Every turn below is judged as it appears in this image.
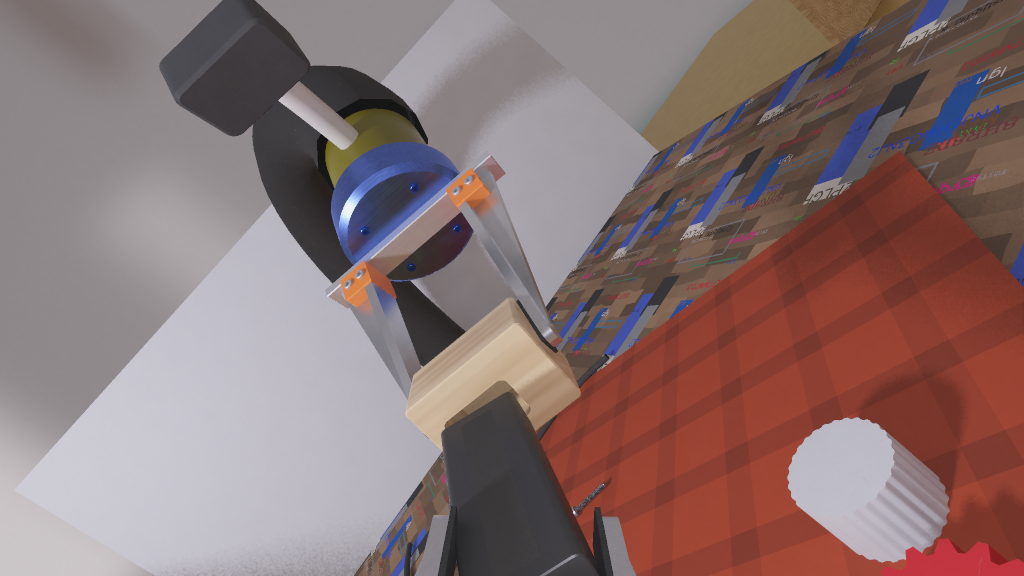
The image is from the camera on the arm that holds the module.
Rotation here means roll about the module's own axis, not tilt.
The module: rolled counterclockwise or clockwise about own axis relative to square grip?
counterclockwise

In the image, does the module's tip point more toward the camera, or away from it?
away
